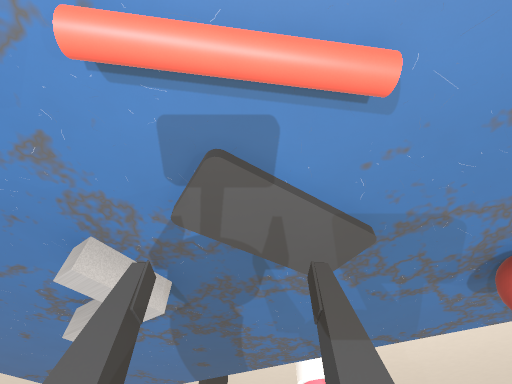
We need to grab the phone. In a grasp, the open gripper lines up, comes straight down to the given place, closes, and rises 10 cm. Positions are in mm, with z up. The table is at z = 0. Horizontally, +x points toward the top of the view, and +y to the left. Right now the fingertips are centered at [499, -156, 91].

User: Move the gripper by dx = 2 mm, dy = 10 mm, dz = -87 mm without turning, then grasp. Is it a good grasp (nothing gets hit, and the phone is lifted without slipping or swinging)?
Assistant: No

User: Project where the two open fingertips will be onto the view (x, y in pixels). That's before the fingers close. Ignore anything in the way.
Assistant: [174, 153] and [274, 153]
